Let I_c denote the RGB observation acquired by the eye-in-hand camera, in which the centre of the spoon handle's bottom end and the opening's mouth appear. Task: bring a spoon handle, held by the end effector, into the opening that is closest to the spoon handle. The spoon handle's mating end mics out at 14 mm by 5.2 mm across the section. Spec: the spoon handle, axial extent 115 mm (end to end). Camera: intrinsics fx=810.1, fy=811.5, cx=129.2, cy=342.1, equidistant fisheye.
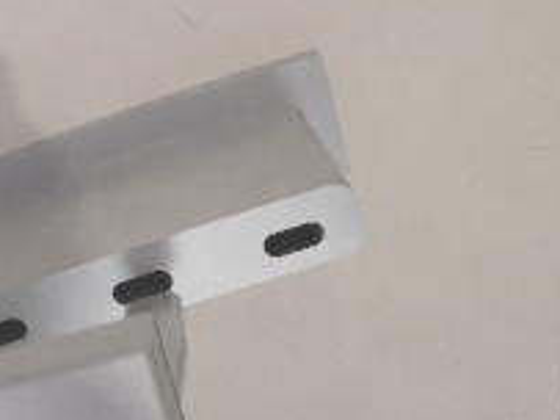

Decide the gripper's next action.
Tilt the spoon handle's tail end 15° further from the camera, pivoting on its leading end. Twist it 4° anticlockwise, as seen from its tail end. Shift the spoon handle 2.2 mm to the left. Then push it straight in.
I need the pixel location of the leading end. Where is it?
[153, 301]
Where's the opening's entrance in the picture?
[142, 288]
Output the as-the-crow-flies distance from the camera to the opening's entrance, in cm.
20.1 cm
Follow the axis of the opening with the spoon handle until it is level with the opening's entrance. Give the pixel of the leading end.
[151, 287]
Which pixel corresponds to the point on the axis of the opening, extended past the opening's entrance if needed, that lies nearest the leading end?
[143, 302]
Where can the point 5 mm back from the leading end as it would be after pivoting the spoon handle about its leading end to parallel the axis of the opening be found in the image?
[154, 313]
